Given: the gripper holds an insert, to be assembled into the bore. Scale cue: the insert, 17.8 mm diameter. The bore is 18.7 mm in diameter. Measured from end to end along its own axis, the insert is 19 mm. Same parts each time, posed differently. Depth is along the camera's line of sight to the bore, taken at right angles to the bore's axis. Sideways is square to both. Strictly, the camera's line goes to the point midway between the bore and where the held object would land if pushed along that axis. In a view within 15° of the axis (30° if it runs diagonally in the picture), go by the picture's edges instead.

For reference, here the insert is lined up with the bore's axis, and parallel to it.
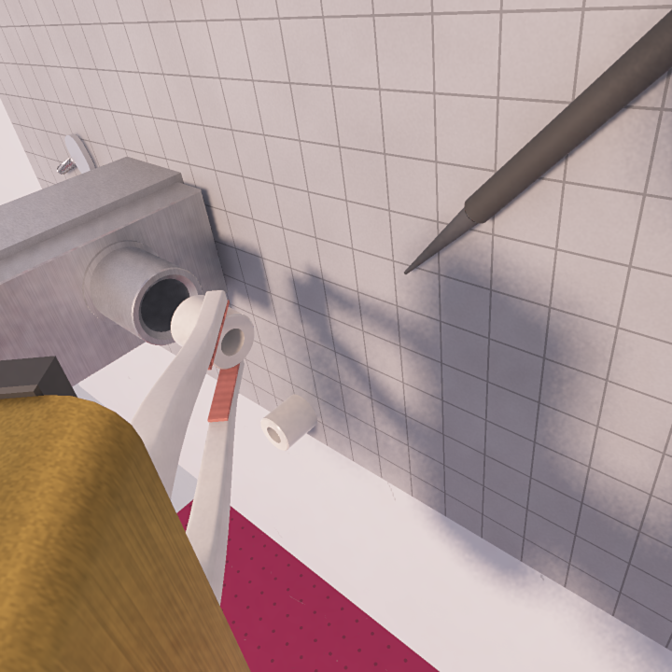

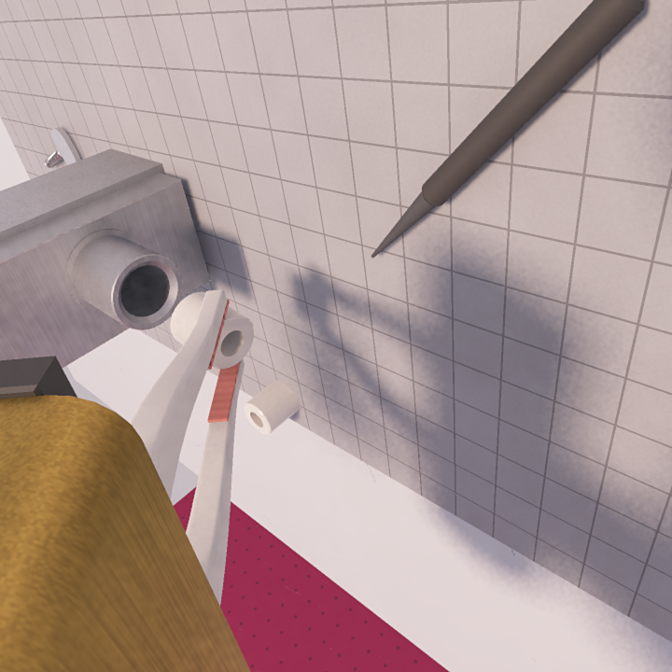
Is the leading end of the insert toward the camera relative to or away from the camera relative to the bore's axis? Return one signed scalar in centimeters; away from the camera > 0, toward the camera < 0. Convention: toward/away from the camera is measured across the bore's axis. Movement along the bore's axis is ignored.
-0.01
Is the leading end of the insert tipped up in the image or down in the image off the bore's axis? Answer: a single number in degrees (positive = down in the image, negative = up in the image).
-4
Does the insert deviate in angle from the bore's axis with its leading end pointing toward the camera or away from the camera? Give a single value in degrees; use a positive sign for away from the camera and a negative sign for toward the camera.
-3

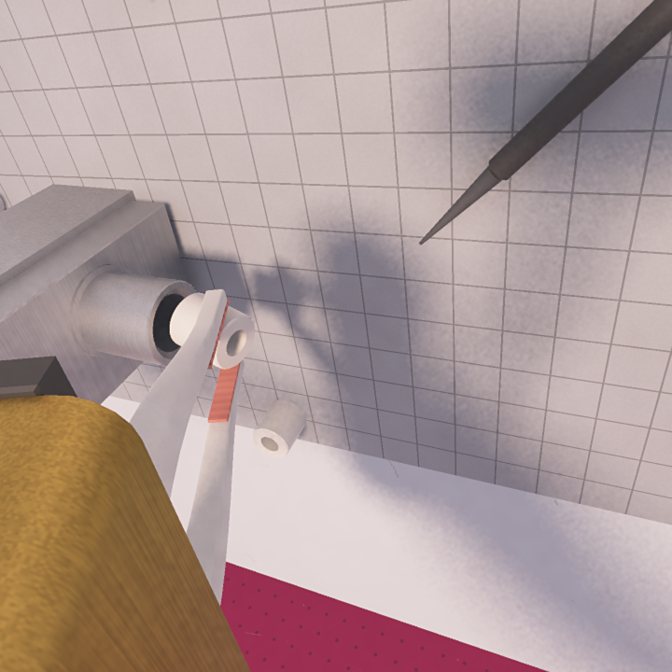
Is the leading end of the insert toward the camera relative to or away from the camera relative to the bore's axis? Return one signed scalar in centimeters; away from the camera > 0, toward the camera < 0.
0.10
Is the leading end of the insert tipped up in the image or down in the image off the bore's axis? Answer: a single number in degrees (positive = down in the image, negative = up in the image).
-14
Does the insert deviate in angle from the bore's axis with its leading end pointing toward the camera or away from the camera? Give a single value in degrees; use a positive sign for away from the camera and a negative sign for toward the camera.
4

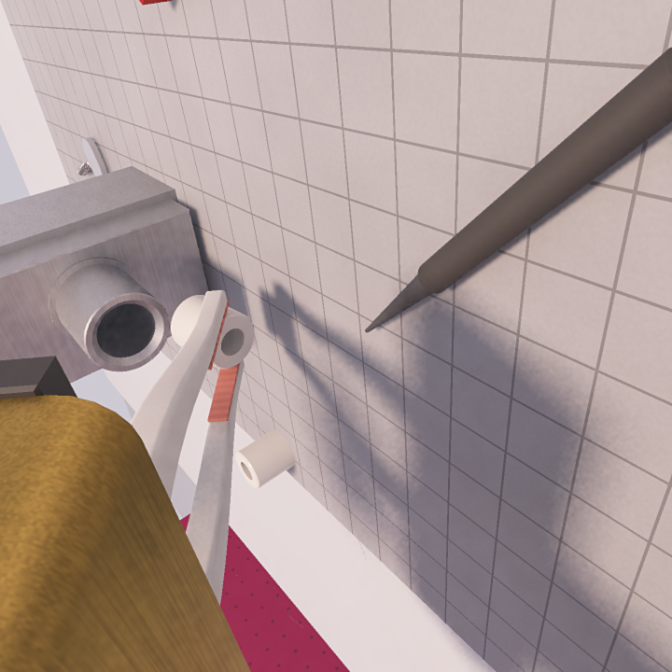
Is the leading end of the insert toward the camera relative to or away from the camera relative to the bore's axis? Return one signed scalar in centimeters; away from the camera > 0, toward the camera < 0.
0.70
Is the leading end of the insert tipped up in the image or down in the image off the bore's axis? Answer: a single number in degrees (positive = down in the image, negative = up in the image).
8
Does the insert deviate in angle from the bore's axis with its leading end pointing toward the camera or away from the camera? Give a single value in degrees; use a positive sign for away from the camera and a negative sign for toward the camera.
-3

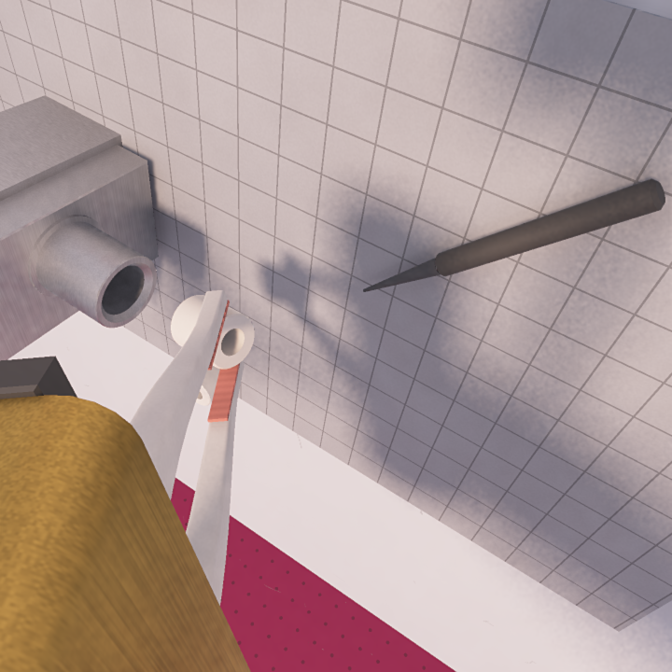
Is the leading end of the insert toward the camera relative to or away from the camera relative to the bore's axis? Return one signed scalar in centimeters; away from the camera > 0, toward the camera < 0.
-0.46
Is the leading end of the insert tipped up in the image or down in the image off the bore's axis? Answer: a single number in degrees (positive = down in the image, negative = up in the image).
2
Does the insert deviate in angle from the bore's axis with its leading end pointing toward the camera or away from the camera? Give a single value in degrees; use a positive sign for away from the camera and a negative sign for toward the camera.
20

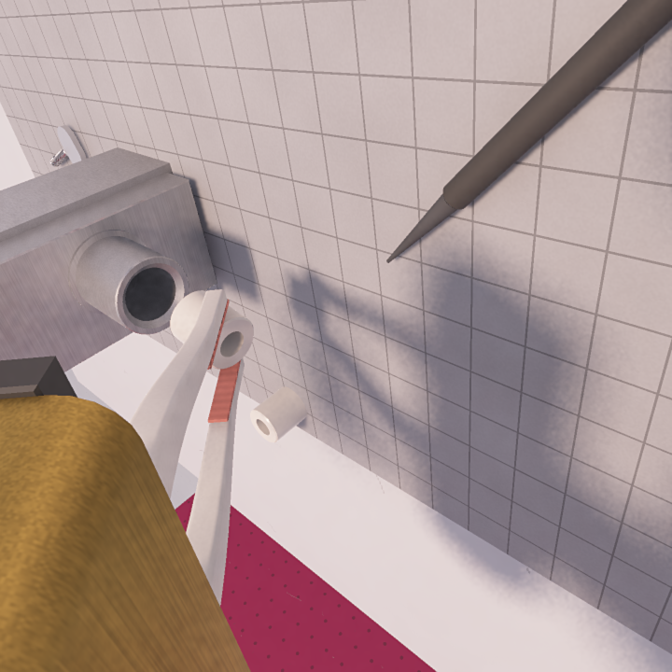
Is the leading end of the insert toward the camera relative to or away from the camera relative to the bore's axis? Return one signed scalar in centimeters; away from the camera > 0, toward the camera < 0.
0.26
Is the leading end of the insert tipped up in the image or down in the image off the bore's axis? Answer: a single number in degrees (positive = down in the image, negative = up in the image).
-6
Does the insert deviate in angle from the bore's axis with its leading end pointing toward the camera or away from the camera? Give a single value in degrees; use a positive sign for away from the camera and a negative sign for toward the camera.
-6

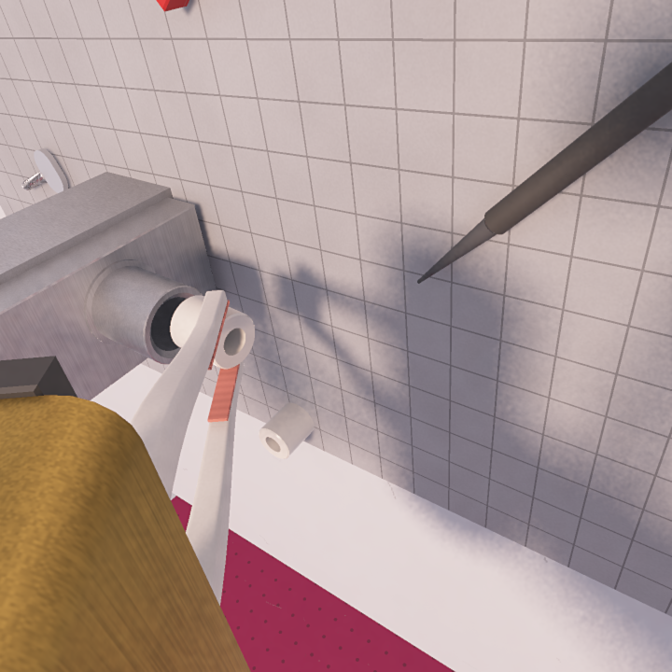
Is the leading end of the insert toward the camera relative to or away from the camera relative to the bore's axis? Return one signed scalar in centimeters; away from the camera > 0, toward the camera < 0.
-0.41
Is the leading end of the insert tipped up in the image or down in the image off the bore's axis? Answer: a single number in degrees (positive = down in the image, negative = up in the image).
-2
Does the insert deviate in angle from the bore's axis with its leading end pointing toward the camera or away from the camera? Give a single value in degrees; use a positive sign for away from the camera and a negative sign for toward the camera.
2

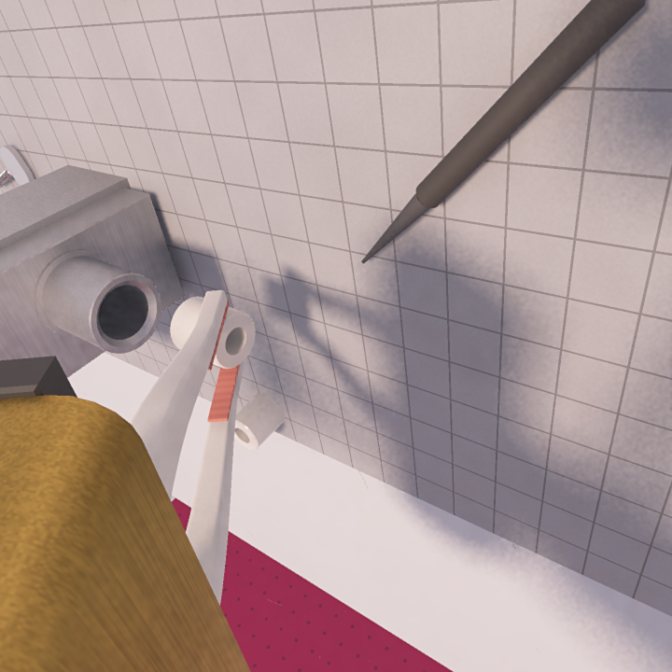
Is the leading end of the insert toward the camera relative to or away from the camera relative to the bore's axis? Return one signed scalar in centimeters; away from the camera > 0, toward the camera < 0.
0.55
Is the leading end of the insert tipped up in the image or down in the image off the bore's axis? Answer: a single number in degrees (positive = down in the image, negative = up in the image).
0
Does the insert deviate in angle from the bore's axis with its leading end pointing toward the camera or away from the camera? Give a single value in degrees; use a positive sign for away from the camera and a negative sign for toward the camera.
0
